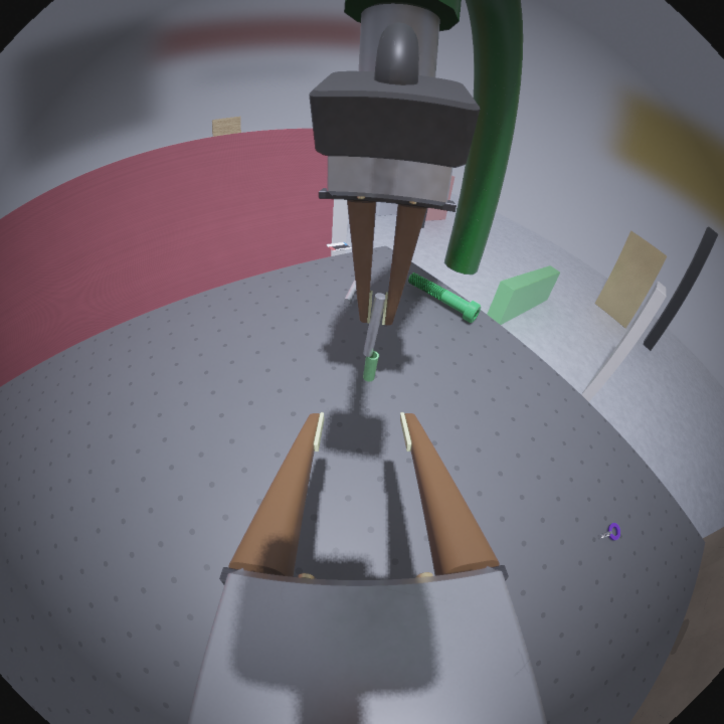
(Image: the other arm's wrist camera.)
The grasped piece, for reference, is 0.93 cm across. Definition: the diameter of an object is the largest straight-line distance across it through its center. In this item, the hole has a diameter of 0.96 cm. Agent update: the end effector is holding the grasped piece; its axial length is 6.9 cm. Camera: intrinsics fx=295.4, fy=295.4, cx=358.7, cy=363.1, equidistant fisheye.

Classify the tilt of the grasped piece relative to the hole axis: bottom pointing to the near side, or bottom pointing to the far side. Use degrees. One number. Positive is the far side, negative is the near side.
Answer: 1
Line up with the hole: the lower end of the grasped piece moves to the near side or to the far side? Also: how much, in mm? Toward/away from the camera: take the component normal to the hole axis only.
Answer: 0.3 mm to the near side
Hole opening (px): (372, 355)
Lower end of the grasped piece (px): (367, 353)
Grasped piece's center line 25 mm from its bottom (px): (371, 334)
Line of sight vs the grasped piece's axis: 46°
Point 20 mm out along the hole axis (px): (374, 340)
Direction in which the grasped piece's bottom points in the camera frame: [-0.14, 0.67, 0.73]
